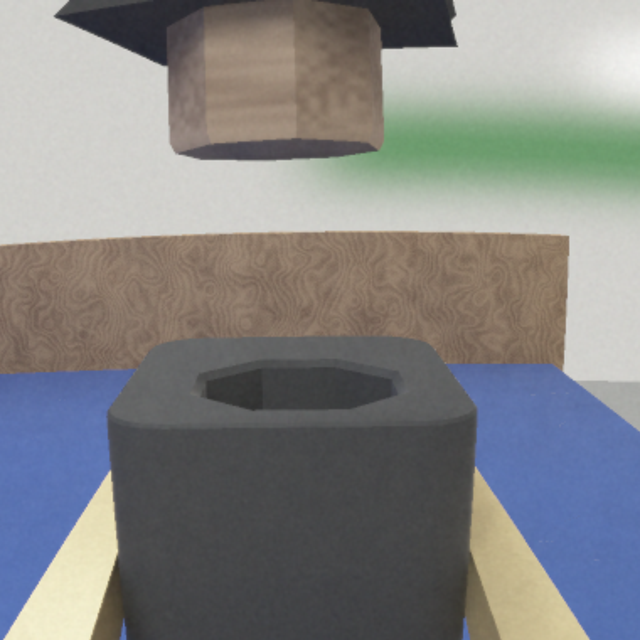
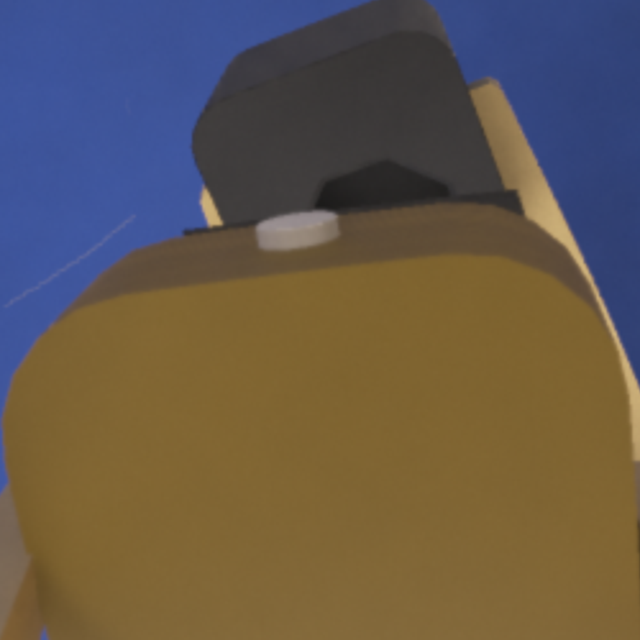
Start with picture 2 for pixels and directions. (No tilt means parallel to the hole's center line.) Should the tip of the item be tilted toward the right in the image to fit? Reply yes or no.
no
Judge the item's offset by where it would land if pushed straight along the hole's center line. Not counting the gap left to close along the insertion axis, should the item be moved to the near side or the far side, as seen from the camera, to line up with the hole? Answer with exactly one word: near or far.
near
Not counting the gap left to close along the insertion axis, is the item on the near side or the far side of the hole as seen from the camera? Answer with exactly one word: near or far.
far
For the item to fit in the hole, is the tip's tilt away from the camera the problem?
Yes
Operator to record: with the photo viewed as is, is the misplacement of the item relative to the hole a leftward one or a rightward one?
Leftward
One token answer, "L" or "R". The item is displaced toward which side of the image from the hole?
L
